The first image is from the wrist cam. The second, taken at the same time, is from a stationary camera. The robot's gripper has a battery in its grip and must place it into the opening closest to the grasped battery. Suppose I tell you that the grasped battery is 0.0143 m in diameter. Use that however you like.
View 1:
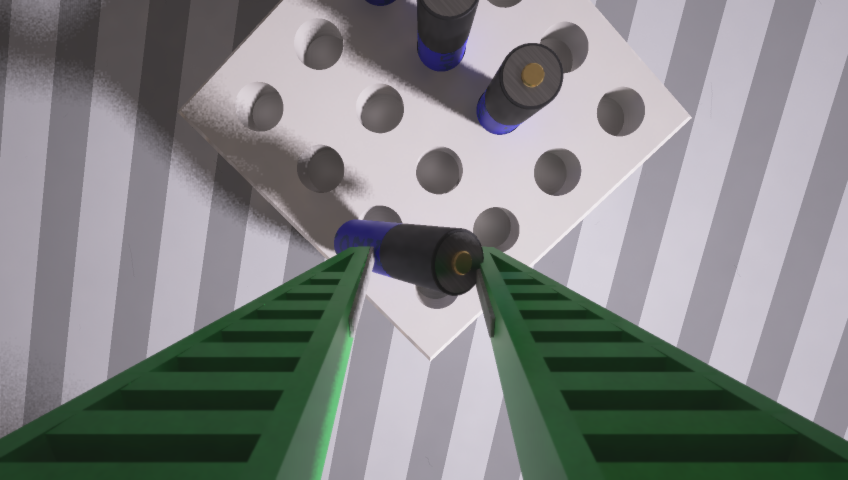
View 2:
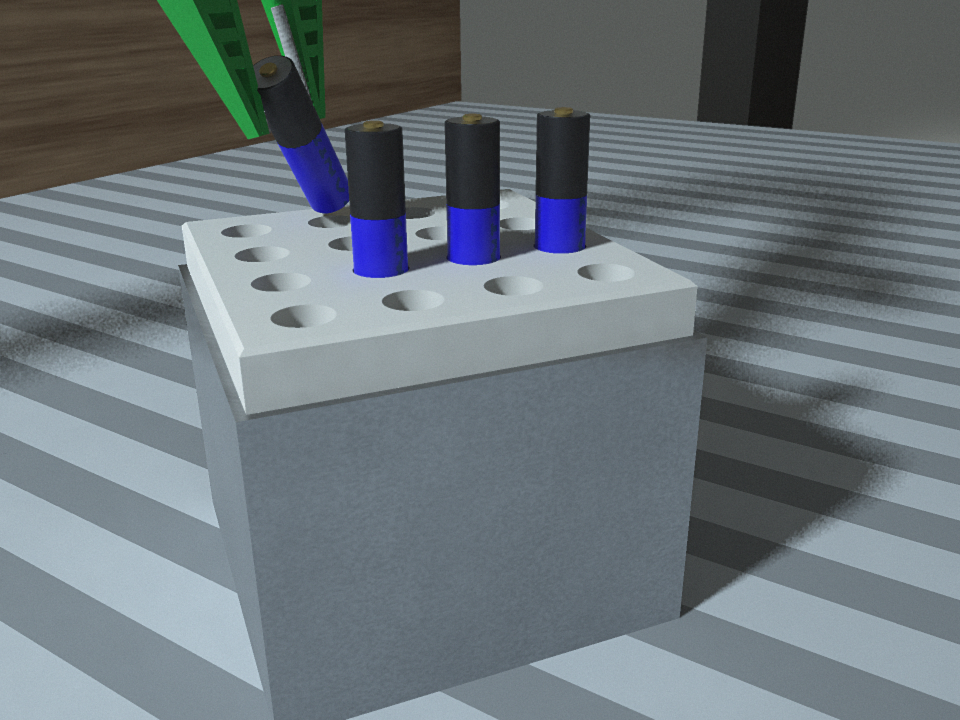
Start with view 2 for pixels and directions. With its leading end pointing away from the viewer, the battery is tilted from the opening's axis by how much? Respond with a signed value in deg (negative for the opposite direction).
+31

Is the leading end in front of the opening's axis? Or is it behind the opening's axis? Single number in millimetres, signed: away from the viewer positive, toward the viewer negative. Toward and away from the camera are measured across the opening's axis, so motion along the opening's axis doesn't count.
+8.0

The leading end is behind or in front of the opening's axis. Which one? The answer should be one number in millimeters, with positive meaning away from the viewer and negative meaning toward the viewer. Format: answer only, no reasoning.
+8.0

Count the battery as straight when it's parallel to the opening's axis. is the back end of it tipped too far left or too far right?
left

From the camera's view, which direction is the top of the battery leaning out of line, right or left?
Left

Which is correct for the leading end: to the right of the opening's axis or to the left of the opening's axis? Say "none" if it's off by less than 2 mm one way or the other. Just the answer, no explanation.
none
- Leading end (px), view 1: (355, 242)
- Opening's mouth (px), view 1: (379, 228)
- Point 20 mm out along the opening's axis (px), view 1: (372, 234)
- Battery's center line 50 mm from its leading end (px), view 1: (459, 262)
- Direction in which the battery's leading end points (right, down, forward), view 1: [-0.57, -0.09, 0.82]
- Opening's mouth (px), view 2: (332, 221)
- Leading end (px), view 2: (331, 197)
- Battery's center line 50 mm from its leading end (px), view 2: (269, 71)
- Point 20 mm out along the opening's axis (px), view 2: (327, 157)
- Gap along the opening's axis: 5.8 mm
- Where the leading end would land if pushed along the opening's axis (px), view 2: (332, 215)
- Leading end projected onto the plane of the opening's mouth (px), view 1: (358, 240)

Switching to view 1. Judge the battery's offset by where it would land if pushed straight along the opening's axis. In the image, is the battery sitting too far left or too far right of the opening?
Left
